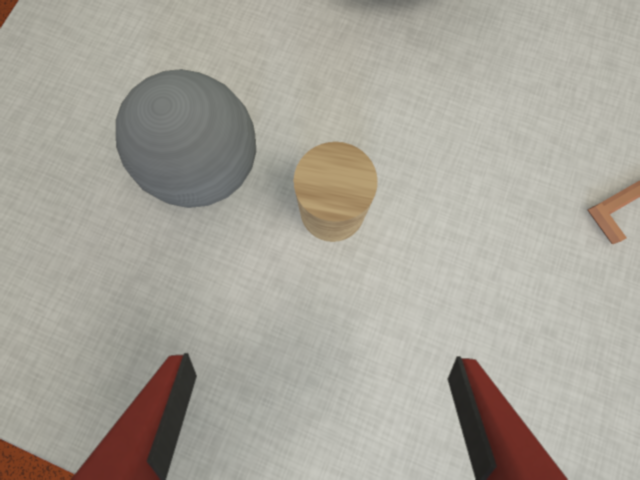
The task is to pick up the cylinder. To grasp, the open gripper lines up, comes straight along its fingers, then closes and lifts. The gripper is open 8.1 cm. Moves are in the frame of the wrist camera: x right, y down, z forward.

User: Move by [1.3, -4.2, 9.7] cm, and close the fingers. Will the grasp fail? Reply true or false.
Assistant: true

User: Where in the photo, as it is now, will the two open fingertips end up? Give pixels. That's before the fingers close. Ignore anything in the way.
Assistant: [274, 235] and [413, 236]

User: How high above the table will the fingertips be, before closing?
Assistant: 1.4 cm
